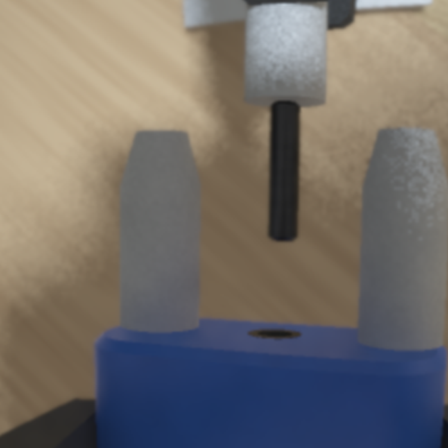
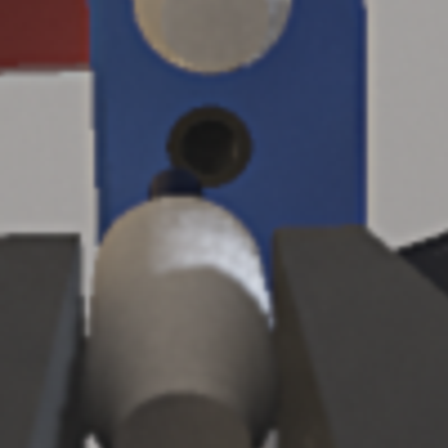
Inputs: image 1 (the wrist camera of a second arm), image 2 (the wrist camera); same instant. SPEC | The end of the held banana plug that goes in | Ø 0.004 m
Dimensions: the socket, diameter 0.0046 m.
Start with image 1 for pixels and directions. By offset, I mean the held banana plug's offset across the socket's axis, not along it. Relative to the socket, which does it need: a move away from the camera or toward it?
toward

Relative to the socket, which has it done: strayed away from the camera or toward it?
away

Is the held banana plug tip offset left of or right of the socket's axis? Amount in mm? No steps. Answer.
0.7 mm right

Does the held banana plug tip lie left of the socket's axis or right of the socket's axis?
Right

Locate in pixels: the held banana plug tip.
[282, 241]

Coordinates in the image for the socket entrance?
[274, 333]

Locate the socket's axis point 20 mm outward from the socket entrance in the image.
[278, 174]

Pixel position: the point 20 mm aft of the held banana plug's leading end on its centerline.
[285, 86]

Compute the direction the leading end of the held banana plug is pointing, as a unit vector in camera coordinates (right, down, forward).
[-0.02, 1.00, 0.09]

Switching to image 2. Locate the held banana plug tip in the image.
[175, 190]

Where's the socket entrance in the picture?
[209, 147]

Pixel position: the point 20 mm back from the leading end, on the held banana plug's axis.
[177, 287]

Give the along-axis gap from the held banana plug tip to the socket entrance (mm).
11.6

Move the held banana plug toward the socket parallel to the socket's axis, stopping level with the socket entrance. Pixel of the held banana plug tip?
[174, 147]

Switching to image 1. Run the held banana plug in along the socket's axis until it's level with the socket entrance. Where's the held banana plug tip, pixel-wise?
[280, 330]
